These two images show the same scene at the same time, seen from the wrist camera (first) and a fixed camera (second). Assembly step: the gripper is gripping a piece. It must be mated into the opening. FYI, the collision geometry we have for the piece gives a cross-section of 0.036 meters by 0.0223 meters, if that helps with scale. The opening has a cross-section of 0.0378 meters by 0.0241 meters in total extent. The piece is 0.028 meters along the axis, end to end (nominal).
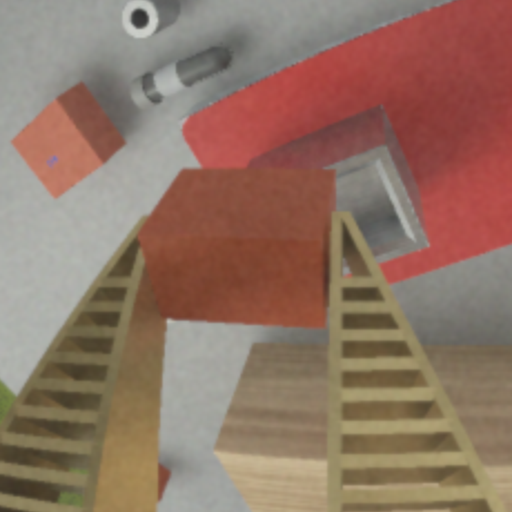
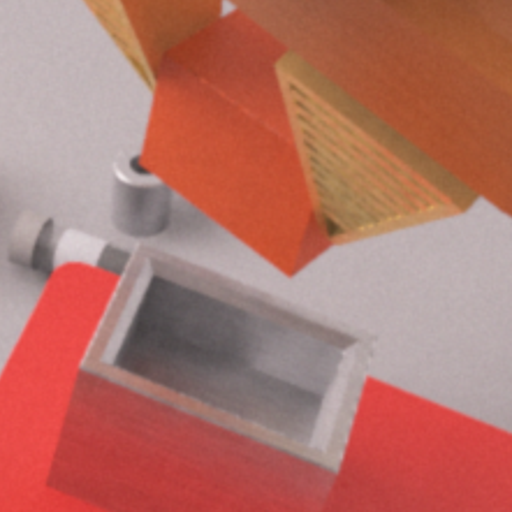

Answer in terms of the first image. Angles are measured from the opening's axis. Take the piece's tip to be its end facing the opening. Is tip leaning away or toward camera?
toward
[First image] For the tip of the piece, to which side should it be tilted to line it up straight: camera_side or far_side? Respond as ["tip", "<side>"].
["tip", "far_side"]
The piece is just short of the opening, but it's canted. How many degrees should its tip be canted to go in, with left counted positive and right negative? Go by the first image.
+2°
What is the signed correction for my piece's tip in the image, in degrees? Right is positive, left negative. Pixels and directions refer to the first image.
-2°
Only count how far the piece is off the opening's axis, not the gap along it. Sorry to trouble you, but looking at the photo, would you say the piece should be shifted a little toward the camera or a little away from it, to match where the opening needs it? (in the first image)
away
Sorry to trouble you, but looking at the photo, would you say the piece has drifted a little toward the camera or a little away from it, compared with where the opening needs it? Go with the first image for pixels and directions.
toward
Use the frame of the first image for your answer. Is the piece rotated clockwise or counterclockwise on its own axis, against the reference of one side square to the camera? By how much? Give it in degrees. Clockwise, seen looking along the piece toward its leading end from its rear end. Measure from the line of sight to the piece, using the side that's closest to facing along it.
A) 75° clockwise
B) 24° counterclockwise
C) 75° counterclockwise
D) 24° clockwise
B
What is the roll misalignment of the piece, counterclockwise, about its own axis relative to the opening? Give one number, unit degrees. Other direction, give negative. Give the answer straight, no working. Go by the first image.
-24
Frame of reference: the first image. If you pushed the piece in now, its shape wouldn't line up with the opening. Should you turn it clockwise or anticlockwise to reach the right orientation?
Turn it anticlockwise.
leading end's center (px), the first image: (260, 209)
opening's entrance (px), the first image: (329, 227)
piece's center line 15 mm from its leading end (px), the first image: (246, 246)
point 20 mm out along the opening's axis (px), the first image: (324, 269)
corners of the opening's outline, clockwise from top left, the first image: (249, 217), (374, 167), (407, 239), (289, 280)
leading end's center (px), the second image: (251, 192)
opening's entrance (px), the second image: (233, 350)
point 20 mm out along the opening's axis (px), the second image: (260, 276)
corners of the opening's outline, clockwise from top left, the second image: (155, 266), (347, 343), (317, 440), (114, 357)
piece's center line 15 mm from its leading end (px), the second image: (267, 133)
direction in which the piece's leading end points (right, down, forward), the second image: [-0.12, 0.76, 0.63]
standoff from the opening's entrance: 19 mm
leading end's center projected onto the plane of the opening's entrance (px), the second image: (227, 260)
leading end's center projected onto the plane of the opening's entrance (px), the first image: (272, 176)
